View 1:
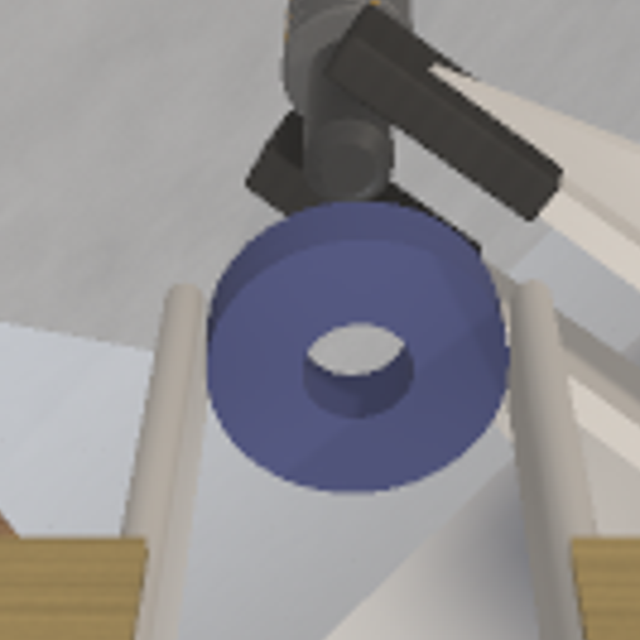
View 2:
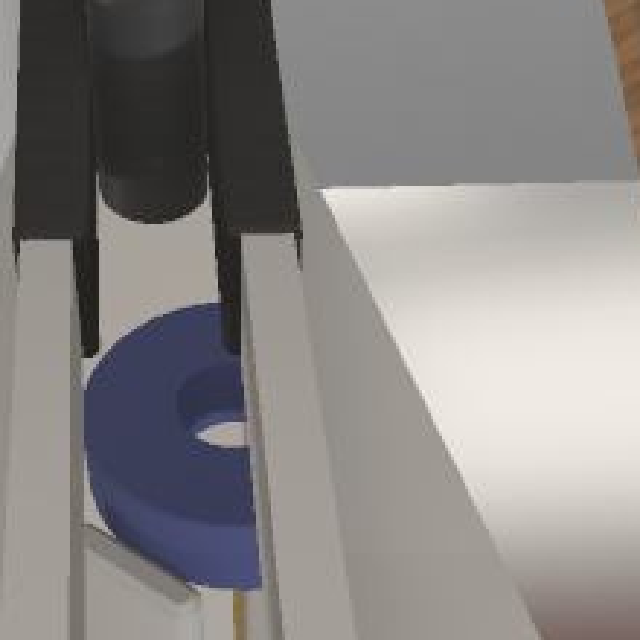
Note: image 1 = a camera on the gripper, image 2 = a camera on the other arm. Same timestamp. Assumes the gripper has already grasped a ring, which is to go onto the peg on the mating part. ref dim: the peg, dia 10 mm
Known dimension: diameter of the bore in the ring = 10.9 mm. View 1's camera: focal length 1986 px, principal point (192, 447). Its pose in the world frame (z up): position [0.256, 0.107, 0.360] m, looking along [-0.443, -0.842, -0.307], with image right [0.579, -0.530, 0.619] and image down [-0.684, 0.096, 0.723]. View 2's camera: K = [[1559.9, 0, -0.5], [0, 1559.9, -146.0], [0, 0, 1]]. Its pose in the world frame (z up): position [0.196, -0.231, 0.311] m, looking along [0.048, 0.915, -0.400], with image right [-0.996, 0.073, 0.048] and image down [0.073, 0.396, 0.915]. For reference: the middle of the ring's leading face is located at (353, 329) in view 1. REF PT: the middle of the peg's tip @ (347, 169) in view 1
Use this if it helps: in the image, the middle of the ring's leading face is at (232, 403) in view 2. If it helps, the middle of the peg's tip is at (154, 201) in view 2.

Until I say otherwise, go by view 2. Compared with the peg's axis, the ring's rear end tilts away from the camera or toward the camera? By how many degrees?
toward, 6 degrees
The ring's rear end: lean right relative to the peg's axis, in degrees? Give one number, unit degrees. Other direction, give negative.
3
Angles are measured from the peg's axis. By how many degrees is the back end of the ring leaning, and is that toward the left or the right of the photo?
3°, toward the right.
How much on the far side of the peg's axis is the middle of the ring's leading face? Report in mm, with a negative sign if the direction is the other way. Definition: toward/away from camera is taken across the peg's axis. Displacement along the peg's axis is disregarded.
-5.2
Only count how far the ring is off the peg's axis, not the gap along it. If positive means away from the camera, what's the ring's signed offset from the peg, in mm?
-5.2 mm
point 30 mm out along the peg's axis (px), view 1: (346, 289)
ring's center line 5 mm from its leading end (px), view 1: (356, 356)
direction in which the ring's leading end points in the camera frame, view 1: [0.01, -0.58, 0.81]
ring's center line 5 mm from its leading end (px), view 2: (235, 441)
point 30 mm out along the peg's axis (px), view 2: (164, 417)
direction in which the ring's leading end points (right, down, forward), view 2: [-0.13, -0.90, -0.42]
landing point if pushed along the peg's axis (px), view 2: (229, 241)
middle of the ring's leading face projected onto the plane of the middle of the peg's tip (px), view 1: (353, 241)
